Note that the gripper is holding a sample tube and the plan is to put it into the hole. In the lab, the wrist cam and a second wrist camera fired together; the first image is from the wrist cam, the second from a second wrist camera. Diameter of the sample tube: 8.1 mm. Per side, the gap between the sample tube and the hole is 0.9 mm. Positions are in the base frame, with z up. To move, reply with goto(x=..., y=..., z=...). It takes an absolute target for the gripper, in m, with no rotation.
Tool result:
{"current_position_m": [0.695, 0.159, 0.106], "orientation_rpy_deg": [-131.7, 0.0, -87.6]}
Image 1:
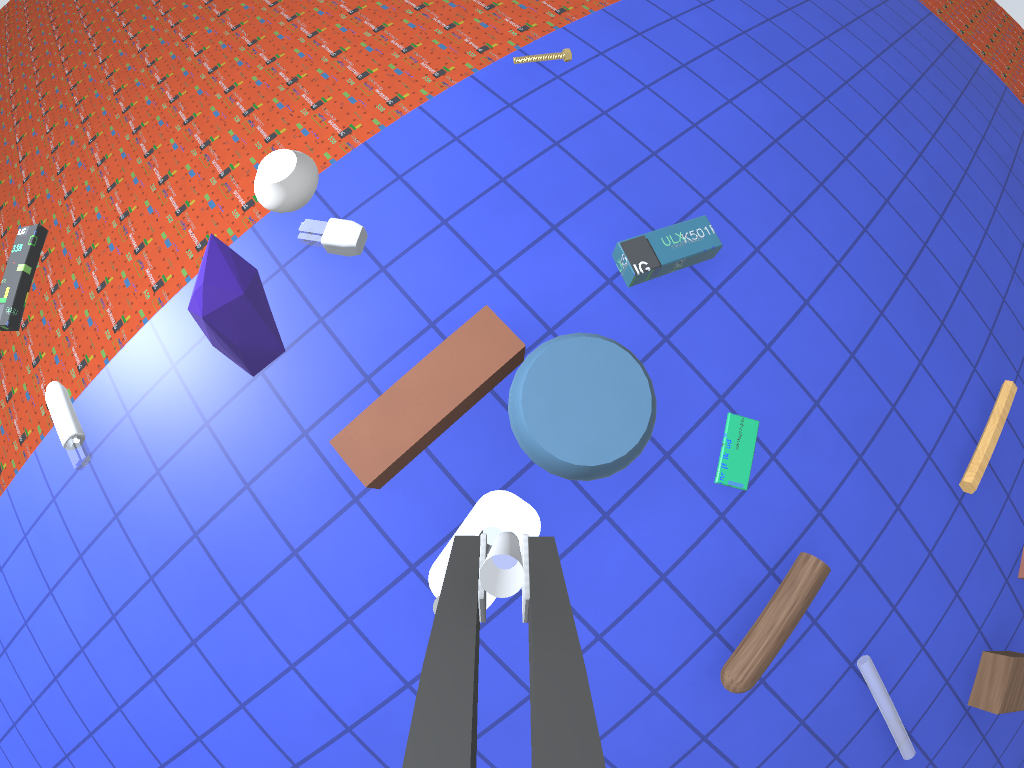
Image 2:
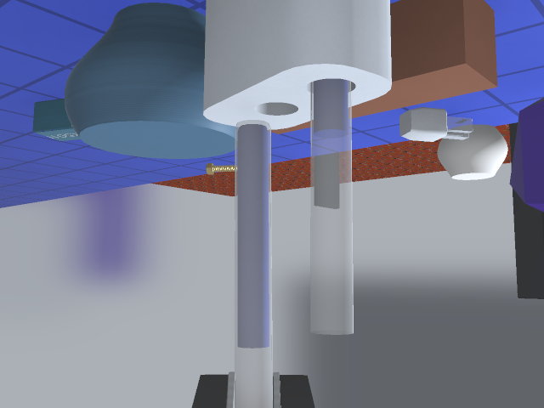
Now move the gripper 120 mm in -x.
goto(x=0.575, y=0.159, z=0.106)

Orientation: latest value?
[-131.7, 0.0, -87.6]
